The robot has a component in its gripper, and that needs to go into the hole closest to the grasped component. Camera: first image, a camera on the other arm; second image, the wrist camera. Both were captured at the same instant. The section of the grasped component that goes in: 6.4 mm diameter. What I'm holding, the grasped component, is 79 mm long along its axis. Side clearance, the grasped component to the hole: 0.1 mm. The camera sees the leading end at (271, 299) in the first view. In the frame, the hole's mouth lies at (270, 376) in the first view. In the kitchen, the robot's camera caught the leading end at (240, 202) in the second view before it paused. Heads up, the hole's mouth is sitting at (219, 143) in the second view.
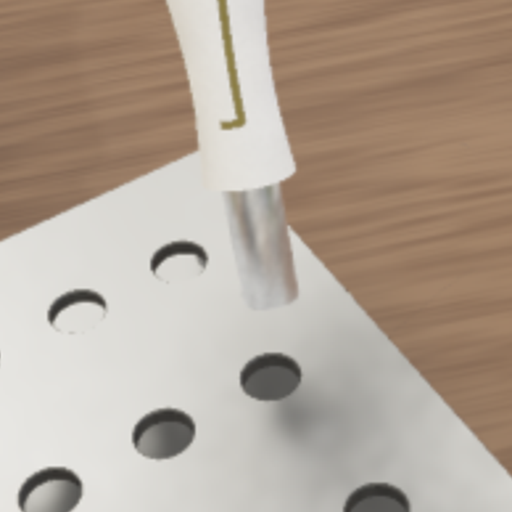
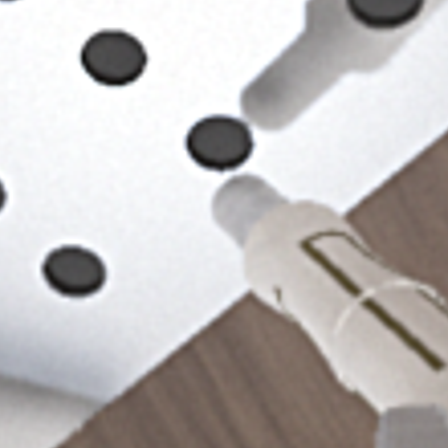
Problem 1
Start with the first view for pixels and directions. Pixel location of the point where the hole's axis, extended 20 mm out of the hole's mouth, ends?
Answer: (250, 256)
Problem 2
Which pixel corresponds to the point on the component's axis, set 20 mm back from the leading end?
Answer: (239, 124)
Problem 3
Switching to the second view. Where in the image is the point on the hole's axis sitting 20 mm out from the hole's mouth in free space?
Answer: (199, 254)
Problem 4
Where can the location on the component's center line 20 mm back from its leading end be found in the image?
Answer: (321, 276)
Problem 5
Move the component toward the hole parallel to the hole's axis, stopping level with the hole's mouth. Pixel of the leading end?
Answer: (249, 147)
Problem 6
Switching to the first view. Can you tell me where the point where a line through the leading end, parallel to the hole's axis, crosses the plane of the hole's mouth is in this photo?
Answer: (281, 357)
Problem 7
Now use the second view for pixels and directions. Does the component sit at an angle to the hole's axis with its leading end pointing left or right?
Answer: left
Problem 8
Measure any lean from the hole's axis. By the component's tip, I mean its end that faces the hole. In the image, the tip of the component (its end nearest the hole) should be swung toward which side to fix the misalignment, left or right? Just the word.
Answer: right
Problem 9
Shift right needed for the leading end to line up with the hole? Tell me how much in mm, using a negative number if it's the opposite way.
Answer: -3.0
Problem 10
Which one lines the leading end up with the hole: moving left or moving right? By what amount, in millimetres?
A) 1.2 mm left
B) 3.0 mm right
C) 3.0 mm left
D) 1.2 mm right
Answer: C
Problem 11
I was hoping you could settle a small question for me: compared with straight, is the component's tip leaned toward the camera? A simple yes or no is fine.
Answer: No
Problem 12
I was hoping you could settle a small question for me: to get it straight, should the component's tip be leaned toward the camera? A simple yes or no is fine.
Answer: Yes
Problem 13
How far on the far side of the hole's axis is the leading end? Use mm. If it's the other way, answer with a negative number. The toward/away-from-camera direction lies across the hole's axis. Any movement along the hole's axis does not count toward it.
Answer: 0.0
